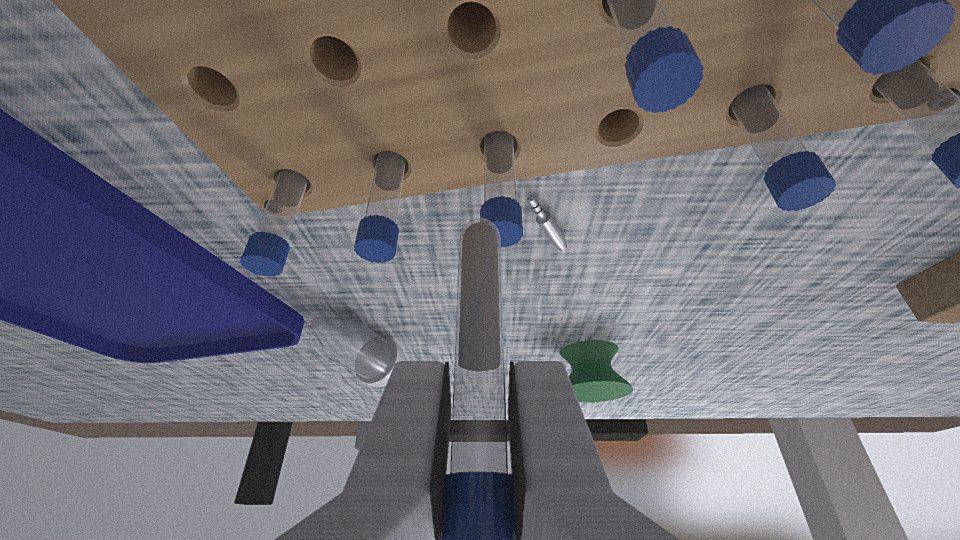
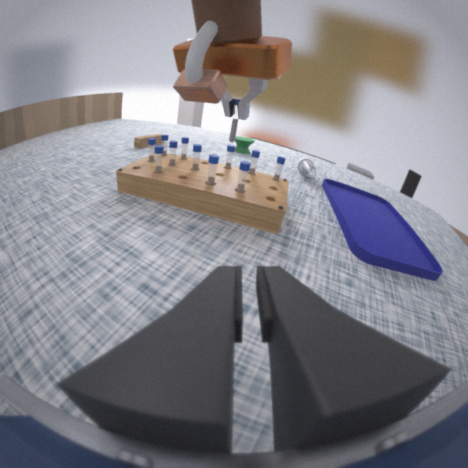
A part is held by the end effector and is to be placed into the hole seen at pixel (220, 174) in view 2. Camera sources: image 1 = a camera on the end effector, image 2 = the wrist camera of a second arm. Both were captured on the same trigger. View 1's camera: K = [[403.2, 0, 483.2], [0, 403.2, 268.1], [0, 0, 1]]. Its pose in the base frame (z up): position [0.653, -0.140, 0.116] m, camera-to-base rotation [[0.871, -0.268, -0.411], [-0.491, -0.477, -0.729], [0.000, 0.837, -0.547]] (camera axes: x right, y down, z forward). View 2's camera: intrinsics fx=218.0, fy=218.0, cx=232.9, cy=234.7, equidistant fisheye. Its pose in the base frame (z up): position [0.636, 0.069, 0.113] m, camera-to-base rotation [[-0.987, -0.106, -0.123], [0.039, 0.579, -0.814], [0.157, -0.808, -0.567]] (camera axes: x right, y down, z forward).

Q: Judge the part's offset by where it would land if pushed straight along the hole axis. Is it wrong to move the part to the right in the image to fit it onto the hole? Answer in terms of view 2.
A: Yes
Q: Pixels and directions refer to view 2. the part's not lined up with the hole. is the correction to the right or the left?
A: to the left
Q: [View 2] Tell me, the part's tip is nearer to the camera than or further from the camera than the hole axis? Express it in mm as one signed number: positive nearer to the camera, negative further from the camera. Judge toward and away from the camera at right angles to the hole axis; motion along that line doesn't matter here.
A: -19.0
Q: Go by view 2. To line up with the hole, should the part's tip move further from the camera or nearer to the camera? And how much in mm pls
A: 19.0 mm nearer
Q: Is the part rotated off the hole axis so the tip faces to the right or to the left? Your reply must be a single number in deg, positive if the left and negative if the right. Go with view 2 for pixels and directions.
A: 0
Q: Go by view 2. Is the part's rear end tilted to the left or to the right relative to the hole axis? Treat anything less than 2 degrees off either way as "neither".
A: neither
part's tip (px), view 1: (479, 223)
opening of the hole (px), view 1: (471, 30)
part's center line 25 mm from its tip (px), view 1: (479, 334)
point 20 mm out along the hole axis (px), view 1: (470, 85)
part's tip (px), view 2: (231, 143)
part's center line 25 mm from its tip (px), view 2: (234, 123)
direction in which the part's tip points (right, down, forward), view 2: [-0.15, 0.81, 0.57]
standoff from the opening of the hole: 36.4 mm
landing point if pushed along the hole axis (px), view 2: (227, 170)
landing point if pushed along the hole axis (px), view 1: (480, 113)
